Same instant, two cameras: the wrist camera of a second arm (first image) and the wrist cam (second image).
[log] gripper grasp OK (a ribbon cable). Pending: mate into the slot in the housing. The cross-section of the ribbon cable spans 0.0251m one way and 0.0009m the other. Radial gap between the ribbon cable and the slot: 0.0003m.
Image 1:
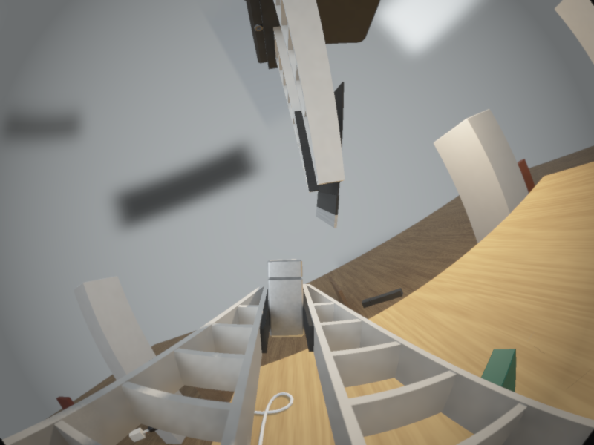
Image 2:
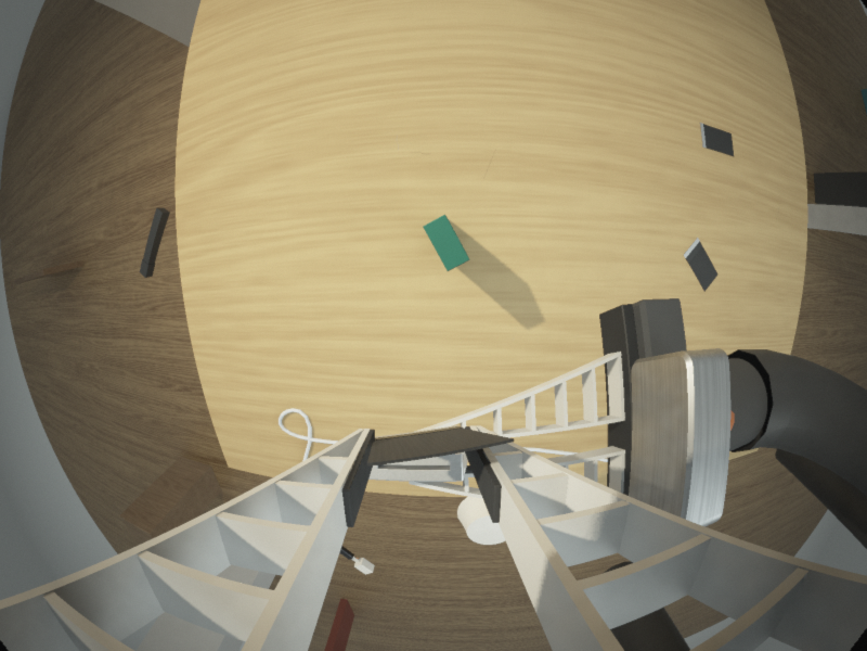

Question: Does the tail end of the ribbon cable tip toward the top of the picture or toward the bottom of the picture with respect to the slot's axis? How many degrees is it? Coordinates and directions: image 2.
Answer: 6° up

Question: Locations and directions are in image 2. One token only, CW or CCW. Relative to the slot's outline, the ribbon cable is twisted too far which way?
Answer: CCW

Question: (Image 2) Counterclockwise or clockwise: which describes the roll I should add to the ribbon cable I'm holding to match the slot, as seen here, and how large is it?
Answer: Clockwise, 5°.

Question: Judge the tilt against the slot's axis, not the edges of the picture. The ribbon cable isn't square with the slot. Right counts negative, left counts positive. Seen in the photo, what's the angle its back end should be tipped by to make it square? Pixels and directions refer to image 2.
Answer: 18°

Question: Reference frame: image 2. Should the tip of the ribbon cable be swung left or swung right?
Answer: It should be swung right.

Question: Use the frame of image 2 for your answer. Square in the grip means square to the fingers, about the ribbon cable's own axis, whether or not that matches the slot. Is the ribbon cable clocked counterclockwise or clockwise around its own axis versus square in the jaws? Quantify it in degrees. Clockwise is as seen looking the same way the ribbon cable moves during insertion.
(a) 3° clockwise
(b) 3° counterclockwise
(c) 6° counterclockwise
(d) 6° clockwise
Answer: c

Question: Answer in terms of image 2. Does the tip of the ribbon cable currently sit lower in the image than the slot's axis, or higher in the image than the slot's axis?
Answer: higher

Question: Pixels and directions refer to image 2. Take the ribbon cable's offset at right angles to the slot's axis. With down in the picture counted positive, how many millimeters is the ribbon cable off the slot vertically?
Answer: -15.0 mm

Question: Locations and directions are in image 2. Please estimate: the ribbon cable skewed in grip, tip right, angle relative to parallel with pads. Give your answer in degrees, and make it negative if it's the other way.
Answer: -6

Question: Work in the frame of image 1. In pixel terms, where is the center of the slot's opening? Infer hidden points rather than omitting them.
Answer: (284, 259)

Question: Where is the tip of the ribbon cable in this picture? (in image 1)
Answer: (324, 221)

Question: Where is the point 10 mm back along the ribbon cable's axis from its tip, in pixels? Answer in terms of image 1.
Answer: (327, 193)

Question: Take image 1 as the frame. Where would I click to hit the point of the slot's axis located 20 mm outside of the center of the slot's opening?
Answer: (283, 206)

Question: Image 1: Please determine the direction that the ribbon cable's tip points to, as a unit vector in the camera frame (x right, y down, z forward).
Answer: [-0.06, 0.99, 0.14]

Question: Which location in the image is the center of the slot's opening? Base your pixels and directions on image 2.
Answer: (412, 467)

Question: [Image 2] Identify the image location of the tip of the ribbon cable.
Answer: (415, 433)

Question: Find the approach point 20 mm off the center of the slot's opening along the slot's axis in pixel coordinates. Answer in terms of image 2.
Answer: (397, 485)

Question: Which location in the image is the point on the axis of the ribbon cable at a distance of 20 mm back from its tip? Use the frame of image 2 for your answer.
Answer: (423, 439)

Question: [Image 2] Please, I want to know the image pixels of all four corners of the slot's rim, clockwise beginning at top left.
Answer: (377, 464), (449, 465), (449, 469), (377, 468)

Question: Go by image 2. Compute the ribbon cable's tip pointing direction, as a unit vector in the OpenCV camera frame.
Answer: [-0.14, 0.26, 0.96]

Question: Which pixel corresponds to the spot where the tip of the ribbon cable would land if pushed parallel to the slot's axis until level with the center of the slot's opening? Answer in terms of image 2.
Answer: (423, 426)

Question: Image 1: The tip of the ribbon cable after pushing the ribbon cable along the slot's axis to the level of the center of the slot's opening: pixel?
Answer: (326, 258)
